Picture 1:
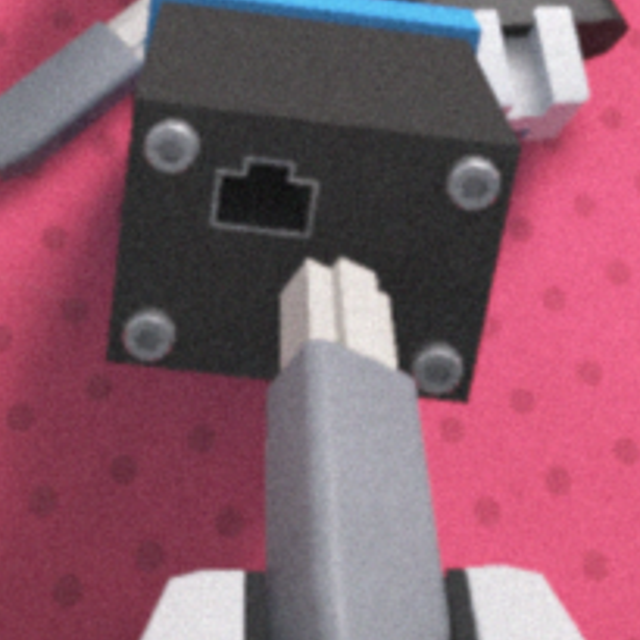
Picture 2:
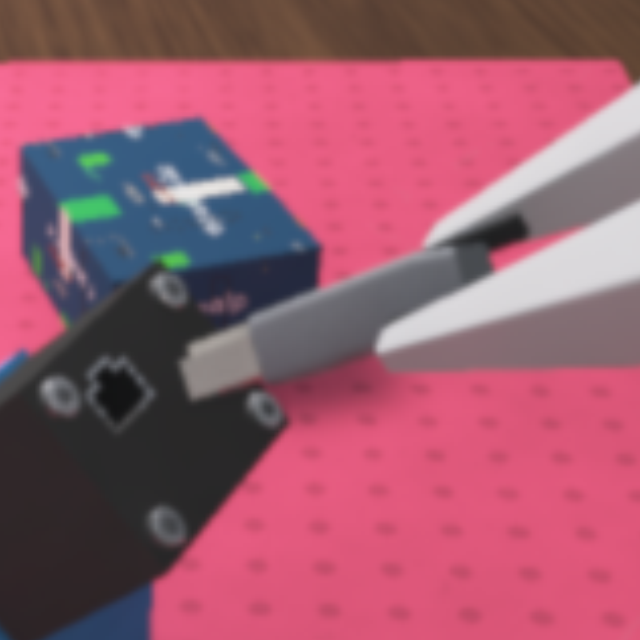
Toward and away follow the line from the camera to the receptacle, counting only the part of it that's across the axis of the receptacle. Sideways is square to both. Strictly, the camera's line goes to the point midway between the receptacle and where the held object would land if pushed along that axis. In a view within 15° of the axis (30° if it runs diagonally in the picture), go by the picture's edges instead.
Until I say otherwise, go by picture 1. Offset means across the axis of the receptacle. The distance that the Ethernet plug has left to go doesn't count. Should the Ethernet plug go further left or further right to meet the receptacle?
left
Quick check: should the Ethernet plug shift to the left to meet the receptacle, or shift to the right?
It should shift to the left.
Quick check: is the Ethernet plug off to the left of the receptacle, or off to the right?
It's off to the right.
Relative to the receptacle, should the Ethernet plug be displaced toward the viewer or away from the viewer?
Toward the viewer
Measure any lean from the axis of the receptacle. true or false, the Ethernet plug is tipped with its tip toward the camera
true
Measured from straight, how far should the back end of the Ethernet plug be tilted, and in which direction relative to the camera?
11°, toward the camera
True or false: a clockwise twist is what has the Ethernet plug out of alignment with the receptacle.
True
